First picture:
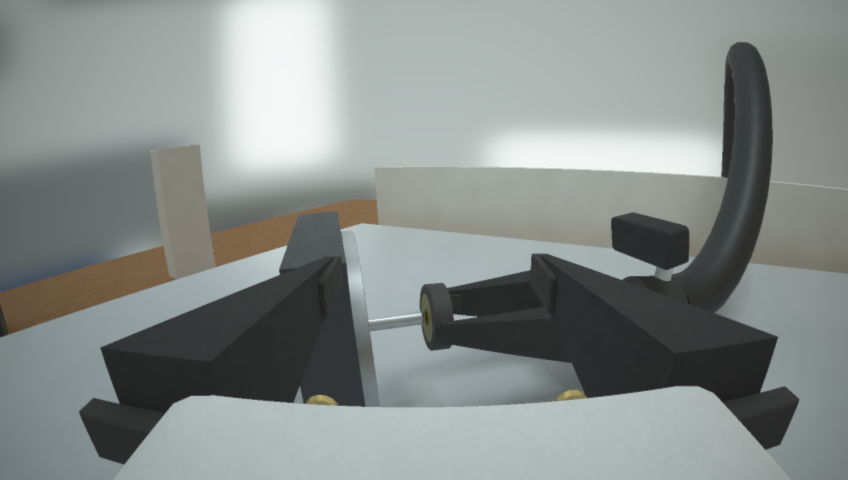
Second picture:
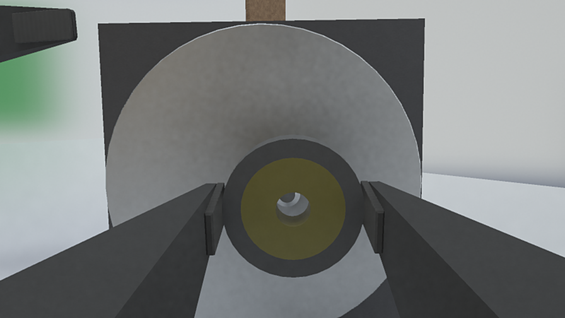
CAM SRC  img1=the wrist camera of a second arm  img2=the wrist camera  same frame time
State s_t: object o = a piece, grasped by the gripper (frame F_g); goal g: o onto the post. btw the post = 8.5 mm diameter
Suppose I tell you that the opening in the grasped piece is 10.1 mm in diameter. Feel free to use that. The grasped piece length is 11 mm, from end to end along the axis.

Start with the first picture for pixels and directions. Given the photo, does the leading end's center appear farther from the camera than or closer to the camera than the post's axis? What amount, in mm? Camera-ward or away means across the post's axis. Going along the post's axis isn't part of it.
Farther, 2.1 mm
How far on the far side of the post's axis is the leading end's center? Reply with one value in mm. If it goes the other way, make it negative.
+2.1
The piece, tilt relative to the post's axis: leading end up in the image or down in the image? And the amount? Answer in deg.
Up, 2 degrees
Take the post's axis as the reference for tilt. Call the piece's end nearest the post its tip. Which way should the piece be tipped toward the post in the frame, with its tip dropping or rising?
dropping
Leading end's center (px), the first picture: [426, 317]
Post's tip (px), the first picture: [423, 317]
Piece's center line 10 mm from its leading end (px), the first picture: [442, 316]
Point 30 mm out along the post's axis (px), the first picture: [470, 310]
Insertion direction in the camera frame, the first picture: [-0.97, 0.10, -0.21]
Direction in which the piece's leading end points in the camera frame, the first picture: [-0.97, 0.06, -0.22]
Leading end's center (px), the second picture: [292, 200]
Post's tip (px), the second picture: [286, 194]
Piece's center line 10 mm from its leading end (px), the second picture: [293, 208]
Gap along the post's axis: 2.1 mm
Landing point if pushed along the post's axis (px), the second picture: [292, 198]
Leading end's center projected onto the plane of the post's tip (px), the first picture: [423, 318]
